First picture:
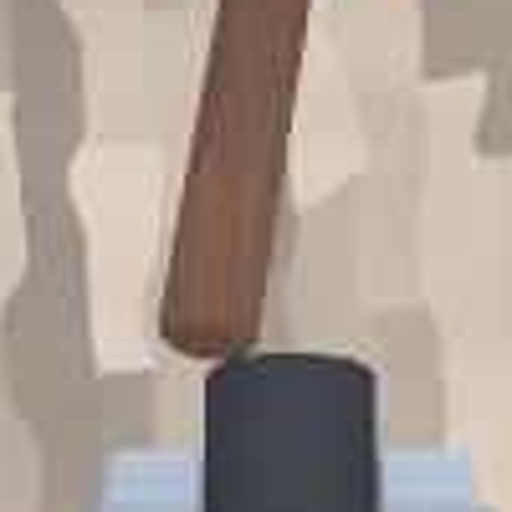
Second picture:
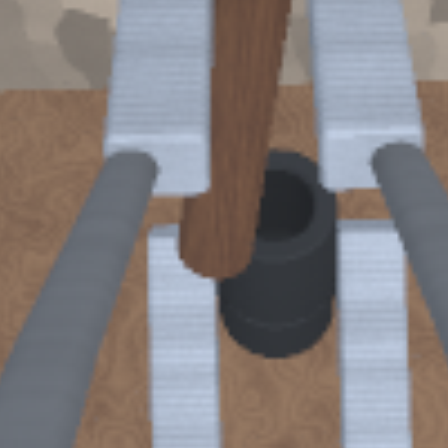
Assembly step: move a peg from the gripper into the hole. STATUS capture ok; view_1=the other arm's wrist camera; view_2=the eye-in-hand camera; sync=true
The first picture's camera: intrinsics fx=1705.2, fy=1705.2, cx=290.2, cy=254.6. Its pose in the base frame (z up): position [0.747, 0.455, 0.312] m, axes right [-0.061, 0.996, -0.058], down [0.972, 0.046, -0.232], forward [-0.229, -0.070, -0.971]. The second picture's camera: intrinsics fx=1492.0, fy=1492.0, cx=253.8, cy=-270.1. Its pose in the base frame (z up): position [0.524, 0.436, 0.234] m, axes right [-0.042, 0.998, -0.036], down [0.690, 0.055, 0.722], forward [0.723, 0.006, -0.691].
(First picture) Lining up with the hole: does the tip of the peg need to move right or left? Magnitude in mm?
right, 9 mm
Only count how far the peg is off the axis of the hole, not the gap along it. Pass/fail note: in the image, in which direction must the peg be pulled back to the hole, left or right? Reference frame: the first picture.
Right
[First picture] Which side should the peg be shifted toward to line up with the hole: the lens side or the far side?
the far side
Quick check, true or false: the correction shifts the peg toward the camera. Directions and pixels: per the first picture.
False
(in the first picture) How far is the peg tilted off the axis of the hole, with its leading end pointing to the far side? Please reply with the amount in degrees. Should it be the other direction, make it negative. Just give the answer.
-10.1
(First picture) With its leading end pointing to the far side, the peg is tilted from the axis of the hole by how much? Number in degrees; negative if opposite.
-10.1
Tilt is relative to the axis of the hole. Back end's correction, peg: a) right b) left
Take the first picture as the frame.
b
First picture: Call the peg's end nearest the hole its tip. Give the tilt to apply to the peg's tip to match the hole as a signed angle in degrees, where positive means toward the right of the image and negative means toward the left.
+7.8°
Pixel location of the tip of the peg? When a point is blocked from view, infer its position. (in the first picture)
(205, 343)
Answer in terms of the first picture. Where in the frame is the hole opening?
(290, 373)
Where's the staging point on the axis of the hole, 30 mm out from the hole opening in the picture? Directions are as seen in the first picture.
(290, 106)
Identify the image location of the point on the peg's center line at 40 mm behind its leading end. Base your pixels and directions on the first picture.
(262, 18)
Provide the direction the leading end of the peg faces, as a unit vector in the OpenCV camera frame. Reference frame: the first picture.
[-0.13, 0.87, -0.48]
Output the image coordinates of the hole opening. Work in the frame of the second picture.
(274, 202)
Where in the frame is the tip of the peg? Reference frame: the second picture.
(213, 253)
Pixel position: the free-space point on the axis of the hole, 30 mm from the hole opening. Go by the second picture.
(271, 72)
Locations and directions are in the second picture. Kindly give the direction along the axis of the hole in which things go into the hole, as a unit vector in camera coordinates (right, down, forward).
[0.02, 0.75, 0.66]
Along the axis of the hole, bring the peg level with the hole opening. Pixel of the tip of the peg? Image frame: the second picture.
(214, 257)
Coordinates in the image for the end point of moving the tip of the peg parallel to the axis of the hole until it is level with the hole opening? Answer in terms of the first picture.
(205, 353)
